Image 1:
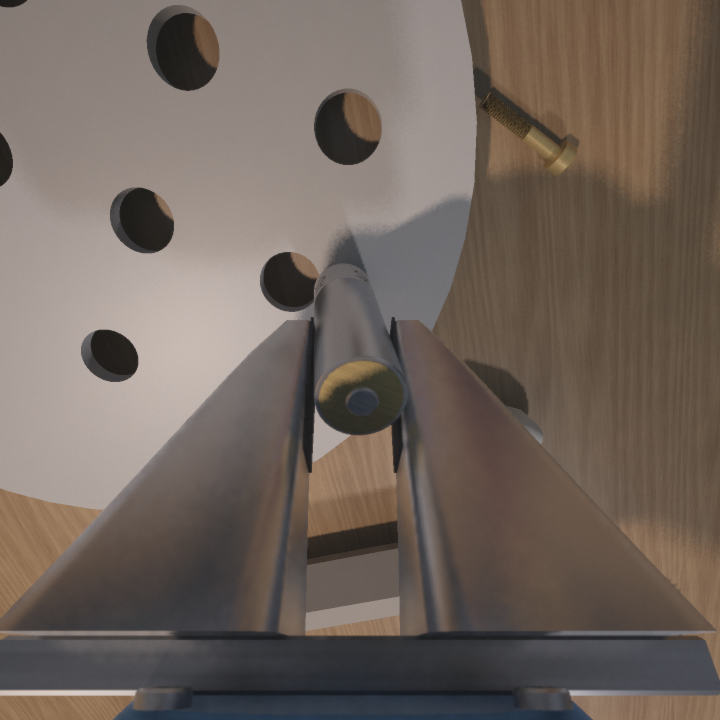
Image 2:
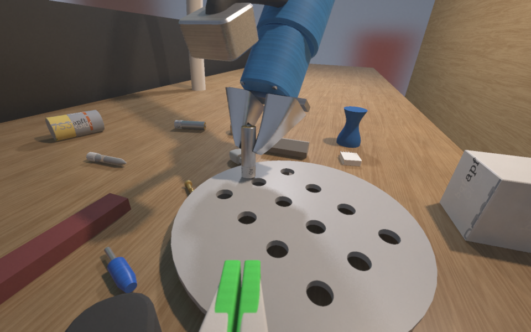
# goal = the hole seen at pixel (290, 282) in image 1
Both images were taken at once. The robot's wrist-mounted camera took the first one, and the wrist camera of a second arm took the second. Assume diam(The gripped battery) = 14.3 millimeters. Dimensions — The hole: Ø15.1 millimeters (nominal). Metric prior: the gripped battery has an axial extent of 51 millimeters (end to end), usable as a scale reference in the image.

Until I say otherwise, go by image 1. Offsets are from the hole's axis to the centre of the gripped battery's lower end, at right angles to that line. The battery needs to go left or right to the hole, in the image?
Left
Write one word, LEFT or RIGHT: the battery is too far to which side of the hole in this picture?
RIGHT
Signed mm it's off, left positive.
-13 mm
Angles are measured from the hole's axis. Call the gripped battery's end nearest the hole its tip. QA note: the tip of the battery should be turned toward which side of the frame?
Right
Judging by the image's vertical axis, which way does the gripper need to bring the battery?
Up
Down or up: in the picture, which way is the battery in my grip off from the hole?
down
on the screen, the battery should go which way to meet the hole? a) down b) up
b
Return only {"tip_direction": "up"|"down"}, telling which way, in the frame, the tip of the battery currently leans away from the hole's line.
{"tip_direction": "up"}
